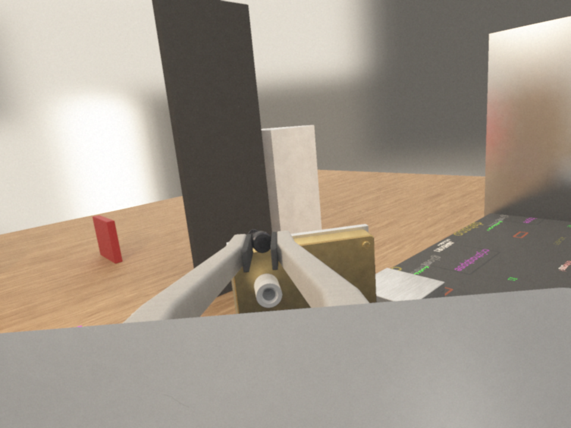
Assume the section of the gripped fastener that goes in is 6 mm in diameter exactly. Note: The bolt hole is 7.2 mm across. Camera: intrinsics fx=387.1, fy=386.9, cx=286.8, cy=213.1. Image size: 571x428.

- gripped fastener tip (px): [253, 234]
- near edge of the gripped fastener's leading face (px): [252, 229]
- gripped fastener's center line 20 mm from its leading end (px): [261, 241]
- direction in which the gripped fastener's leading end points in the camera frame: [-0.25, -0.10, 0.96]
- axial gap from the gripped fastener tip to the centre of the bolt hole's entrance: 7.5 mm
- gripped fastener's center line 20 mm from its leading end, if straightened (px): [257, 246]
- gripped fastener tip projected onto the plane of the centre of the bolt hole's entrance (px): [252, 230]
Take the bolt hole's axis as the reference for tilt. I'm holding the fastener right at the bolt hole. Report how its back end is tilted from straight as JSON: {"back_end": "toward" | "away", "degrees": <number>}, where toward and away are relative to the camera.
{"back_end": "toward", "degrees": 5.0}
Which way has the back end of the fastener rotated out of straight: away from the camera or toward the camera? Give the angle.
Toward the camera, 5.0°
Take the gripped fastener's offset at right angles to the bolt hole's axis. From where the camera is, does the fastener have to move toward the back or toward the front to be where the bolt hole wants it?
back
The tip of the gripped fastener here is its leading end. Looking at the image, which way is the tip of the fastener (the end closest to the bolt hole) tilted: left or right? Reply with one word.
left
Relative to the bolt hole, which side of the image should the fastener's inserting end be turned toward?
Right
